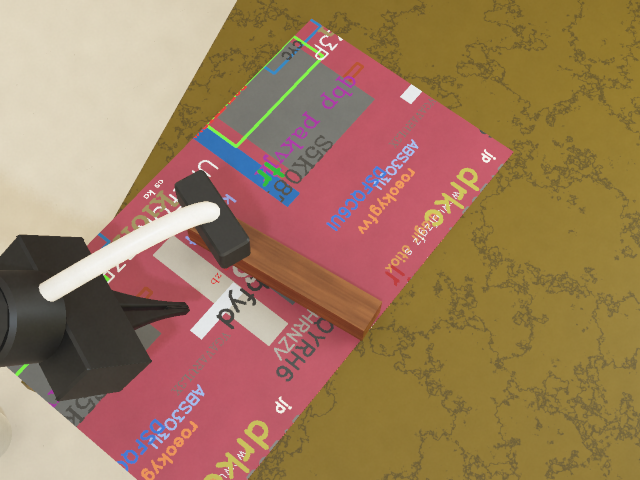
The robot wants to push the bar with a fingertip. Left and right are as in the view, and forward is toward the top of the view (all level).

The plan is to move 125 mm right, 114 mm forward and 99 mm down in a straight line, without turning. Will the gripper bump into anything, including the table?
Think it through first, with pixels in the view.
Path of the gripper's tip: [186, 308] to [337, 231]
Height above the table: 133 mm to 34 mm
Nothing is in the way.
Answer: No
